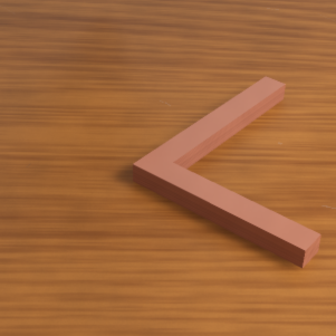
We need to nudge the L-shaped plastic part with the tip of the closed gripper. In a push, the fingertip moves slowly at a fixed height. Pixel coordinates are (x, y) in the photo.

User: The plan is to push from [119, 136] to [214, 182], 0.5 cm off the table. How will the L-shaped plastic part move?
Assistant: It slides, and turns counterclockwise by about 25° (seen from above).
